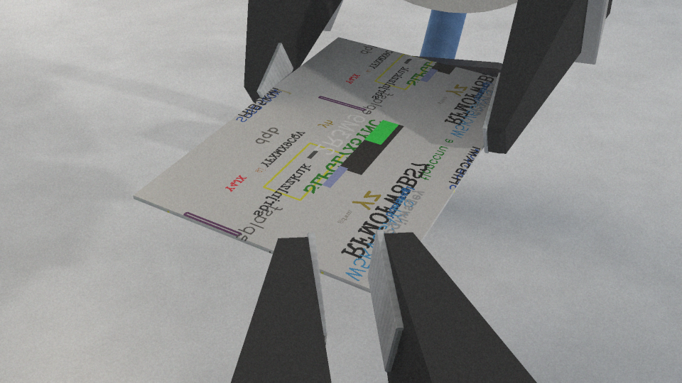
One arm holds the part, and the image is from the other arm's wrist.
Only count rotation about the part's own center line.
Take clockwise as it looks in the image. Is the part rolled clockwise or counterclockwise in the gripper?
Clockwise
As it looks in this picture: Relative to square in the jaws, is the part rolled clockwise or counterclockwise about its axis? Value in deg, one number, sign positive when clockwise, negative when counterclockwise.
5
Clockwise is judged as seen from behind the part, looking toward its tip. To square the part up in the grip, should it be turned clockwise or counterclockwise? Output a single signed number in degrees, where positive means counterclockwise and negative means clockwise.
-5
